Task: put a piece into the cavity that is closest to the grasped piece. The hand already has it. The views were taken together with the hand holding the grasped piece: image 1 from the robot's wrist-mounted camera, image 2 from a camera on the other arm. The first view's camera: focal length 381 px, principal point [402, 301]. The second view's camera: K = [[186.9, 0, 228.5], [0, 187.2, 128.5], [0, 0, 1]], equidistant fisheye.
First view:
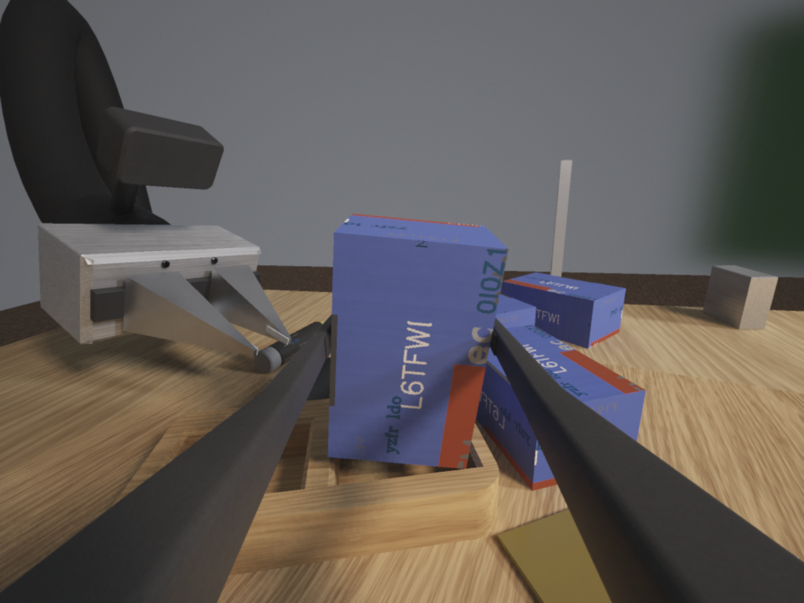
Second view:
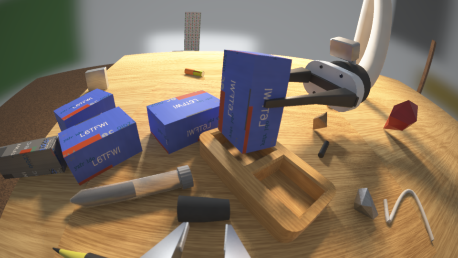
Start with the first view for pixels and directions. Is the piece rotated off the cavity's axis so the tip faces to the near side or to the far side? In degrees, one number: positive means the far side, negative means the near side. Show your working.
Tip at [398, 428]
50 mm back along its center line: [410, 319]
If it were straight, that would be at [394, 315]
The difference has a component of 3.2 px to the near side
At about 0.88 px/mm, that's 3.2 / 0.88 = 3.6 mm
Its upper end leans asin(3.6 / 50) = 4° that way, so its tip points to the far side
Answer: +4

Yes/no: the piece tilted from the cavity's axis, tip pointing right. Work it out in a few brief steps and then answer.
Tip at [398, 428]
50 mm back along its center line: [410, 319]
If it were straight, that would be at [394, 315]
The difference has a component of 15.7 px right
At about 2.66 px/mm, that's 15.7 / 2.66 = 5.9 mm
Its upper end leans asin(5.9 / 50) = 7° that way, so its tip points left
Answer: No

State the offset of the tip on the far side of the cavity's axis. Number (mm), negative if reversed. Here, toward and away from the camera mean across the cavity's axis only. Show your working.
The first view: tip at [398, 428], cavity at [399, 437]
The second view: tip at [245, 137], cavity at [243, 141]
Let g be the gap along the axis, d the offset away from the first view's camera, and s the offset to the right in the first view
s ≈ -0.4 mm
In the first view it looks 3.8 mm out along the axis: 0.8 g + 0.6 d = 3.8
In the second view it looks 4.8 mm out along the axis: 0.8 g - 0.38 d + 0.47 s = 4.8
Solving: g = 5.7 mm, d = -1.2 mm
Answer: -1.2

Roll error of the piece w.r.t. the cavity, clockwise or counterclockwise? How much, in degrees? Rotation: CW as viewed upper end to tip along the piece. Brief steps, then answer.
Across its tip, its midline runs from [337, 422] to [459, 433]
Matched to the cavity, that would run from [336, 429] to [457, 427]
So it's rolled about 9° clockwise
Answer: 9° clockwise

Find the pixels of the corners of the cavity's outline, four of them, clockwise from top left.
[336, 416], [449, 405], [477, 463], [333, 481]

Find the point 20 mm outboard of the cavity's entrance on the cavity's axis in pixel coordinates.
[398, 396]

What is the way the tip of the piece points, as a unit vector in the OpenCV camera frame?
[-0.09, 0.93, 0.36]

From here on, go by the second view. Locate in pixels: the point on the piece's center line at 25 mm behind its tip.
[248, 114]

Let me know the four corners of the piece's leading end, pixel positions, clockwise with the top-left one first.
[217, 128], [247, 124], [275, 146], [242, 154]

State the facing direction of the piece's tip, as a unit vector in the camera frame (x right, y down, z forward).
[-0.09, 0.90, 0.43]

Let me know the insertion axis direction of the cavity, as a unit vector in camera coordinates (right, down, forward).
[-0.09, 0.83, 0.56]

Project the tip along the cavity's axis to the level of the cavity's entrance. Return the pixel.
[244, 141]

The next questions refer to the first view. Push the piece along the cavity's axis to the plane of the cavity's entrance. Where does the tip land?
[399, 439]
